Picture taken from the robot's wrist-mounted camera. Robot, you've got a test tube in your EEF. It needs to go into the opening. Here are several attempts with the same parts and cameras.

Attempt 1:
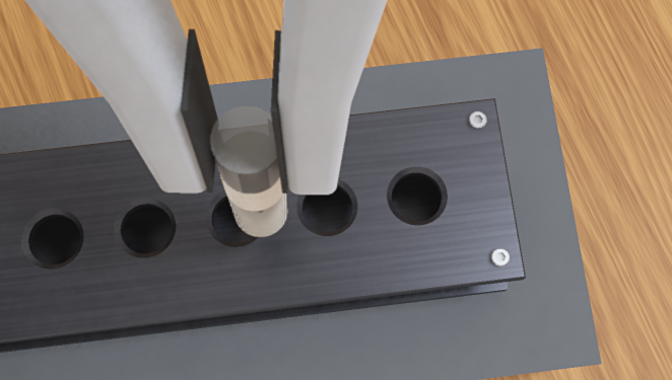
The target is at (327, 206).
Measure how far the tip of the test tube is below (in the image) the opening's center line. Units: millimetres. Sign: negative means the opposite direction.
+6.0
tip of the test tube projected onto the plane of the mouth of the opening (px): (268, 230)
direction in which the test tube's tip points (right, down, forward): [-0.05, 0.24, 0.97]

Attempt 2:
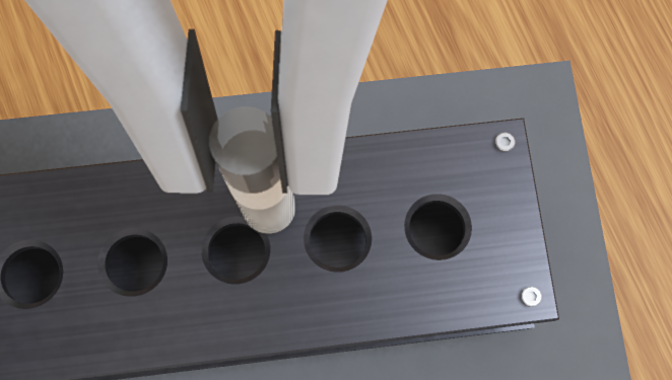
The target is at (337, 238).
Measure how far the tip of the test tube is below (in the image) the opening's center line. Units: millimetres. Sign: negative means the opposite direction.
-6.5
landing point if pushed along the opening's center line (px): (269, 208)
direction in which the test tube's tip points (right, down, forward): [-0.01, 0.22, 0.98]

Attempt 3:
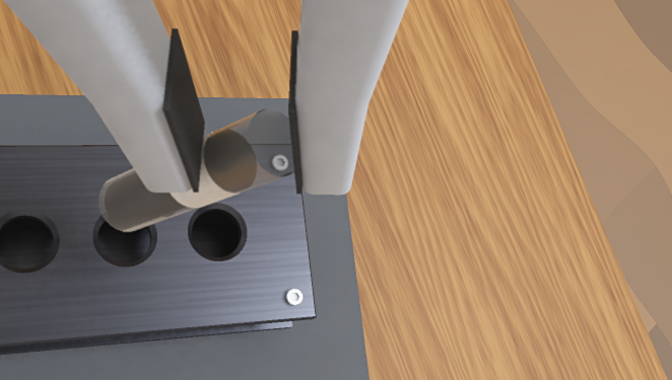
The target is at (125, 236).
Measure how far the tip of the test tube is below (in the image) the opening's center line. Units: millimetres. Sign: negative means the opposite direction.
0.0
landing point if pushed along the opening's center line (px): (110, 234)
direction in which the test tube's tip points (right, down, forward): [-0.71, 0.20, 0.67]

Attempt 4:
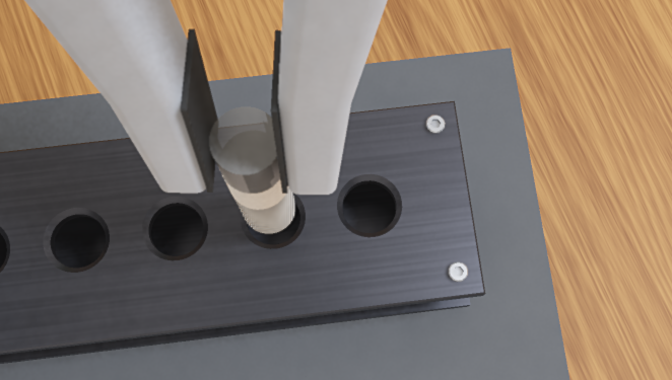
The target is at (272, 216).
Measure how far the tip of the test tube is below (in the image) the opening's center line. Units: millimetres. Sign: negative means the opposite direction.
-0.2
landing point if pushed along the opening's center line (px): (271, 216)
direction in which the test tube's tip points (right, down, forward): [-0.01, 0.22, 0.98]

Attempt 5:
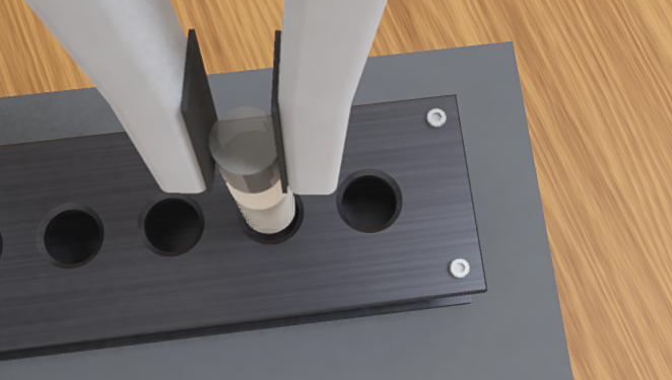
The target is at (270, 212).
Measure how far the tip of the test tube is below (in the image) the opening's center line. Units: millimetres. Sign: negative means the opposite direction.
0.0
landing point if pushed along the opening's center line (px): (270, 212)
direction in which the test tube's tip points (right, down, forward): [-0.01, 0.22, 0.98]

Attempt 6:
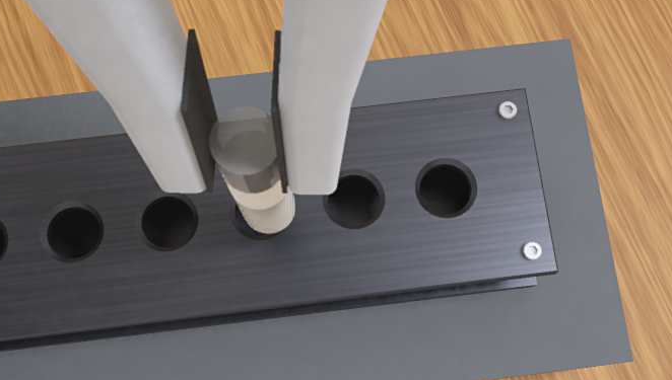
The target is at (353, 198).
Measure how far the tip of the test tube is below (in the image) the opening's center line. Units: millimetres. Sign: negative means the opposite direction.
+5.8
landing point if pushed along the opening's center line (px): (274, 222)
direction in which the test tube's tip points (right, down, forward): [-0.01, 0.22, 0.98]

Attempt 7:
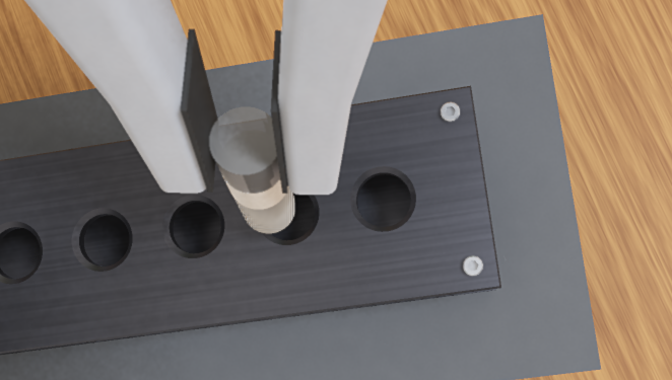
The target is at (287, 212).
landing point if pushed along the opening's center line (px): (277, 212)
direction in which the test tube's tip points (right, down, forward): [-0.01, 0.22, 0.98]

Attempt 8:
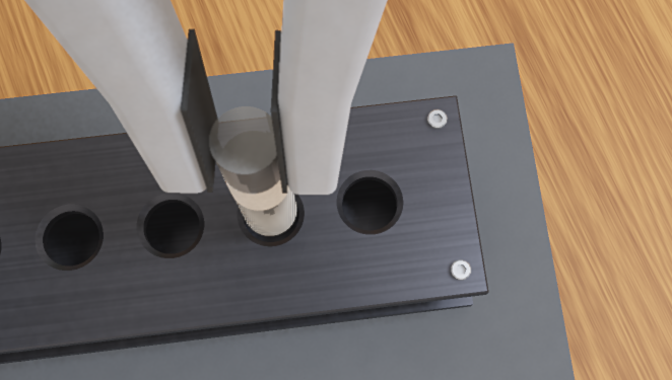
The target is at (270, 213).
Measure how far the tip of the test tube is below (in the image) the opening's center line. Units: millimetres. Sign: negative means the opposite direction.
0.0
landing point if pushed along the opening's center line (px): (271, 213)
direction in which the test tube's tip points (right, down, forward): [-0.01, 0.23, 0.97]
